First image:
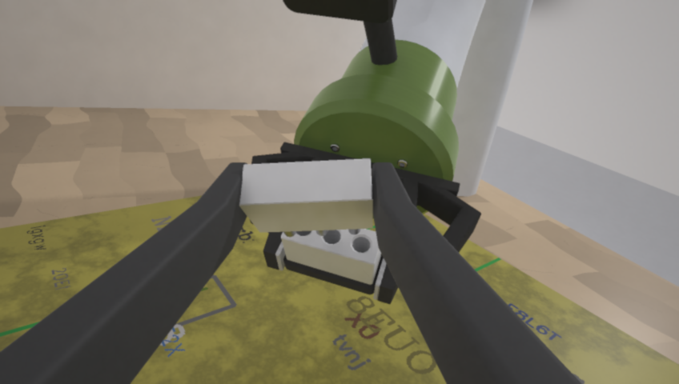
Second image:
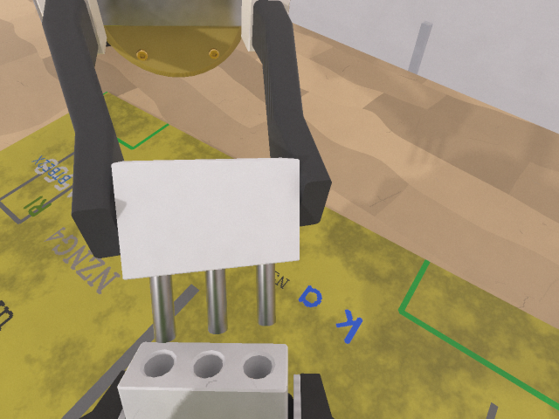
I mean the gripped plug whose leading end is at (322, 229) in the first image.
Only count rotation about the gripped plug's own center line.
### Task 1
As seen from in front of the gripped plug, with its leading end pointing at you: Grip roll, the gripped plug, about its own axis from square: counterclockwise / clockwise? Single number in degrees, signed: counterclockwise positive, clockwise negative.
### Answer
-1
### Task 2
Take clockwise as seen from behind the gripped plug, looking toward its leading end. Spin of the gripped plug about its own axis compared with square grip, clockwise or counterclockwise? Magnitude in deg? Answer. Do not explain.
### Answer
Counterclockwise, 1°
